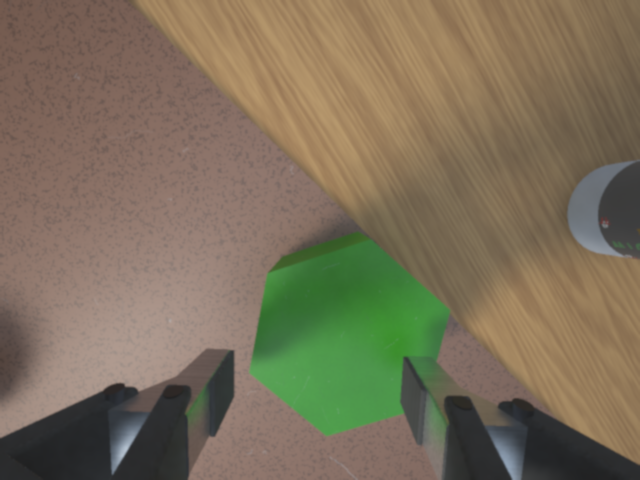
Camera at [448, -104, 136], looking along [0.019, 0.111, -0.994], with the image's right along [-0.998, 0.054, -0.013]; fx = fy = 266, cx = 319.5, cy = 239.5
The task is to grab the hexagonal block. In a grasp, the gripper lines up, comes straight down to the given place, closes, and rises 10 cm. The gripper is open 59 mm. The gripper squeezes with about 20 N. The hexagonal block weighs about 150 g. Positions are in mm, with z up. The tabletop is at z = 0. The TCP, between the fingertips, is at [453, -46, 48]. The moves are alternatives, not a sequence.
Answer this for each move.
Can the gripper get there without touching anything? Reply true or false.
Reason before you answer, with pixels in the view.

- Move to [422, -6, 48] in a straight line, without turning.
Path of the gripper's tip: [317, 376] to [408, 474]
Height above the table: 48 mm to 48 mm
Nothing is in the way.
Answer: true

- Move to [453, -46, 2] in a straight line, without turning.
Path of the gripper's tip: [317, 376] to [319, 322]
Height above the table: 48 mm to 2 mm
After 12 mm, a finger hits the hexagonal block at [392, 380].
Answer: false
